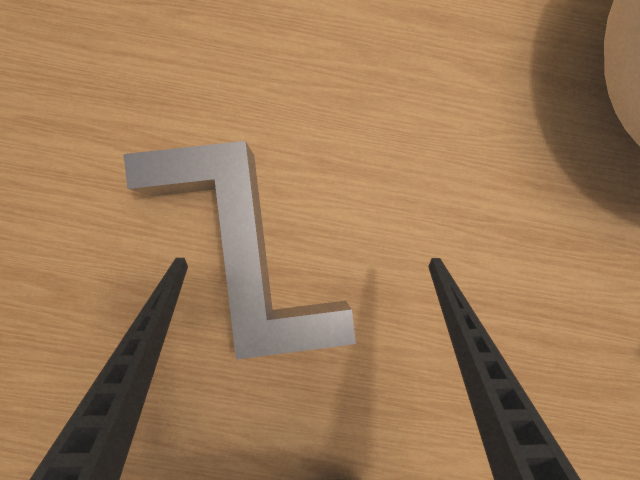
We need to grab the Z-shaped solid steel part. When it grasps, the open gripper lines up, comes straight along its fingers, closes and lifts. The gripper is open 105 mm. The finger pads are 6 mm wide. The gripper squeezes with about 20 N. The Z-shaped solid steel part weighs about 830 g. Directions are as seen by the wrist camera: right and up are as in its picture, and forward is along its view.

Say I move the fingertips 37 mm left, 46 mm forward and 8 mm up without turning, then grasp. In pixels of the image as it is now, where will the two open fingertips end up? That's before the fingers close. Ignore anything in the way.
(155, 242) and (338, 242)

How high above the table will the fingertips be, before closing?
14 mm

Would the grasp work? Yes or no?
Yes
